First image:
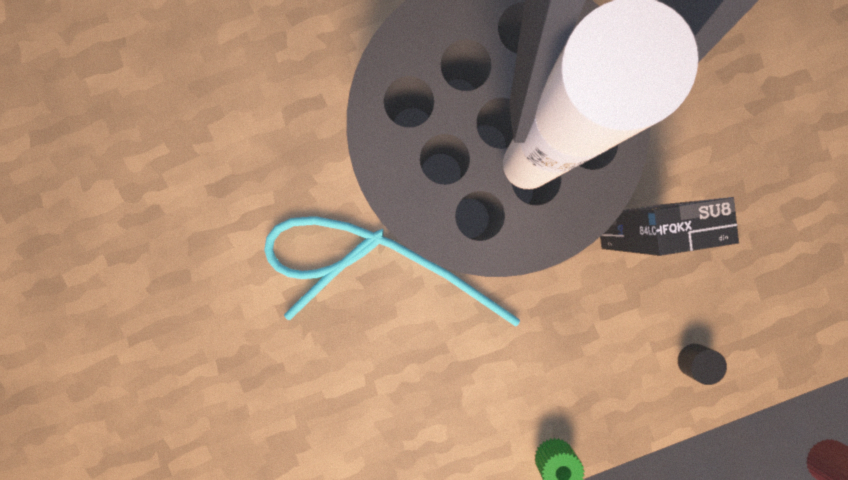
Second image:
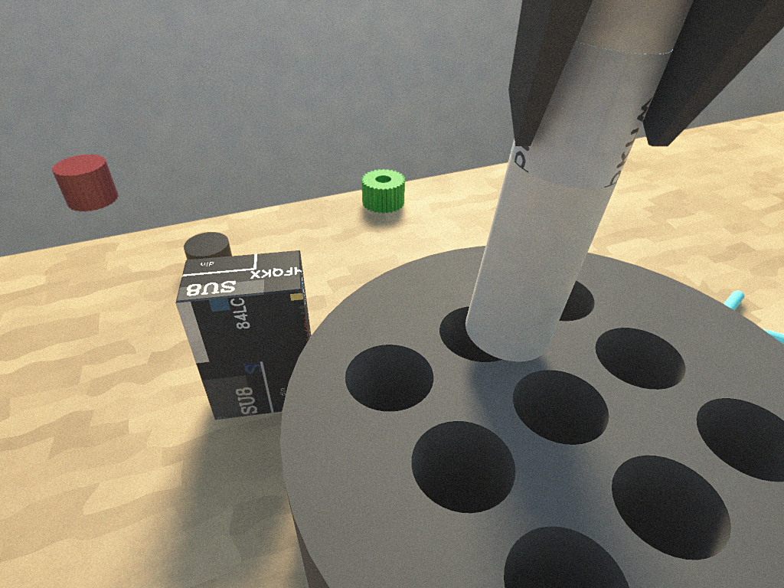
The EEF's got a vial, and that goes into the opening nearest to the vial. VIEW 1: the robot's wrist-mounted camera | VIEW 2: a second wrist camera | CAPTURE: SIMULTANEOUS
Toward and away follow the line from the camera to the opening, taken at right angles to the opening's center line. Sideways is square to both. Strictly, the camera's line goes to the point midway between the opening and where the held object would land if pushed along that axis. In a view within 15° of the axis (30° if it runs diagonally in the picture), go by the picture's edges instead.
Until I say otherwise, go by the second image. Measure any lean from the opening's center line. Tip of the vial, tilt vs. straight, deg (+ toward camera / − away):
2°
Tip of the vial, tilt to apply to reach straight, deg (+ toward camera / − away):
-2°
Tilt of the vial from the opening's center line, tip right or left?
Left
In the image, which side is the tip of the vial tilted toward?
Left
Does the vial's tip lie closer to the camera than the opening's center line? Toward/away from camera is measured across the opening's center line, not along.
Yes
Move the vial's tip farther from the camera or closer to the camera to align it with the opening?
Farther
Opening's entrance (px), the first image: (536, 180)
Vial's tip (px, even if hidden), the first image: (528, 163)
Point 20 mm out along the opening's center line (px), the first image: (548, 175)
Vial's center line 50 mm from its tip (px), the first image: (549, 142)
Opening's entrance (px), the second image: (479, 332)
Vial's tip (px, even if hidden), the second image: (506, 332)
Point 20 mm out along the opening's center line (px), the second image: (486, 288)
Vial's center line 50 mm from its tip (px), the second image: (551, 201)
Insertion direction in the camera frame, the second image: [-0.01, 0.77, 0.63]
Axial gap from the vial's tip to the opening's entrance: 8 mm
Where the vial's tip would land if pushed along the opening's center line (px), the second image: (503, 349)
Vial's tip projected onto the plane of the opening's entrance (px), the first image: (524, 165)
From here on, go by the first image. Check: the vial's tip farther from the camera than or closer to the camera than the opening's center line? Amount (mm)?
Closer, 2 mm
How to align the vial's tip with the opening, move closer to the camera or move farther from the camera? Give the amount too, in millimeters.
Farther, 2 mm
